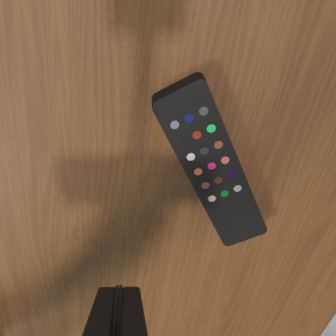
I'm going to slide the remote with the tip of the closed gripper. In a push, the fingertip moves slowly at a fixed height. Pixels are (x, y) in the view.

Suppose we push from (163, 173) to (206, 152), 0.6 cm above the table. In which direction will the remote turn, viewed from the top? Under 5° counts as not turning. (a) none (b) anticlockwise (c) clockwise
c
